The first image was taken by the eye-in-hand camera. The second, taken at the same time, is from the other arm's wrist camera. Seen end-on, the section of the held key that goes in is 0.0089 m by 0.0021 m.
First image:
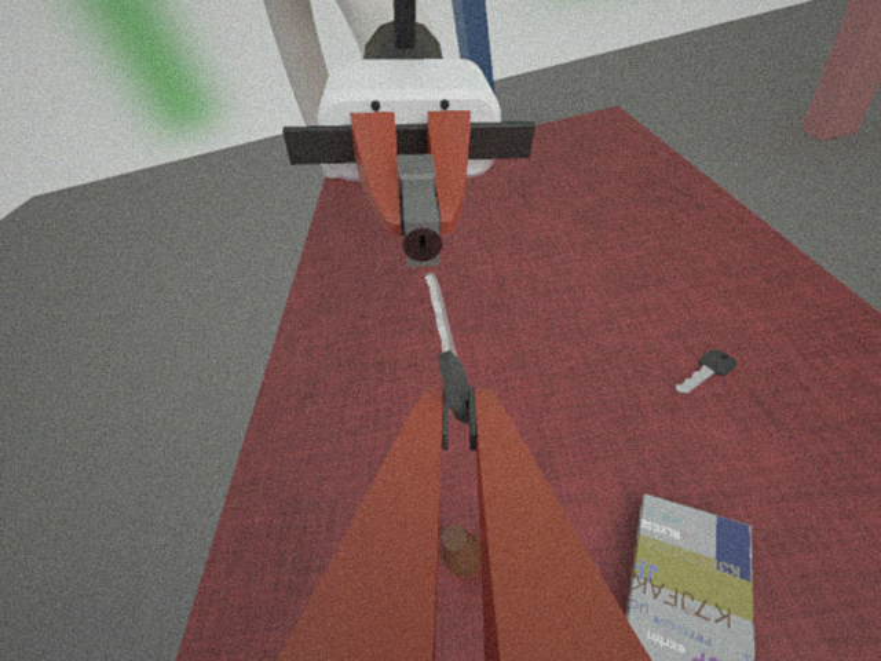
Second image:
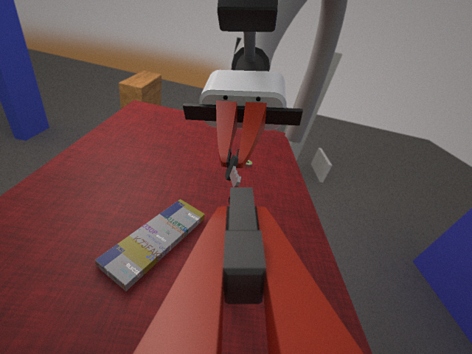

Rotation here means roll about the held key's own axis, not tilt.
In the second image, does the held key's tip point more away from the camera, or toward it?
Toward
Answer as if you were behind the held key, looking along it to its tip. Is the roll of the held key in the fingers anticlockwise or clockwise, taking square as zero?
Anticlockwise
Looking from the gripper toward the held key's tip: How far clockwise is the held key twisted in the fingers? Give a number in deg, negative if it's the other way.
-19
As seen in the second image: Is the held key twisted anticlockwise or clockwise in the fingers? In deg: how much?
19 deg clockwise
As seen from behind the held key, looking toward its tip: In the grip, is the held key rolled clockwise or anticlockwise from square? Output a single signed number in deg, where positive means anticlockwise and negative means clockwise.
+19
